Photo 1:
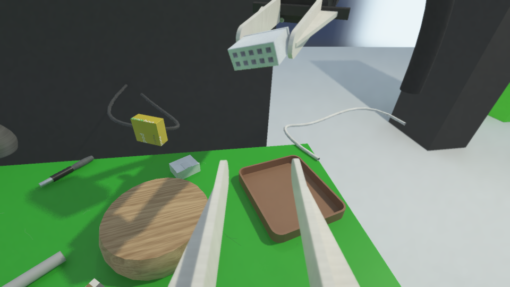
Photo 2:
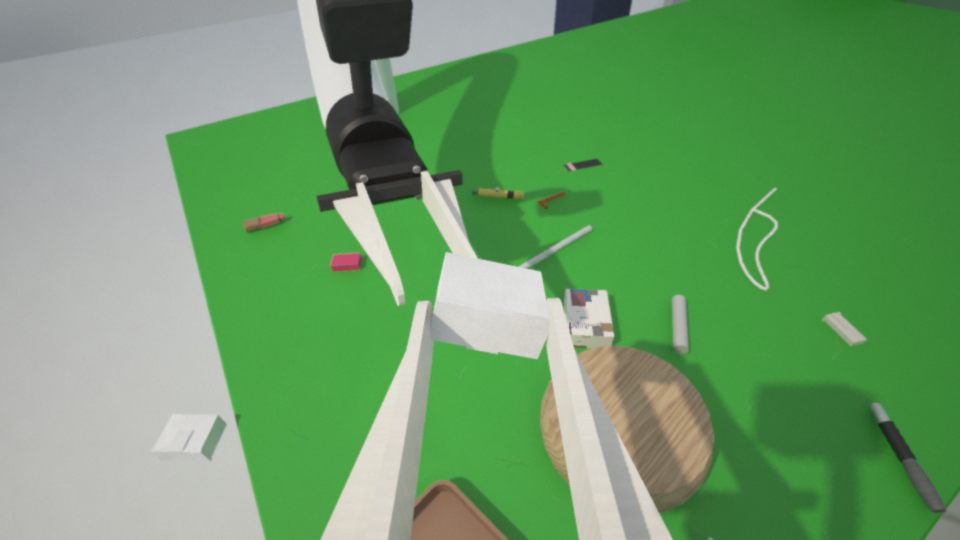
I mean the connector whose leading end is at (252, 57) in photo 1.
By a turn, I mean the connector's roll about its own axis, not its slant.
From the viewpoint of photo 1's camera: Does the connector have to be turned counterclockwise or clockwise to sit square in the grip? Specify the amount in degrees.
Clockwise, 15°
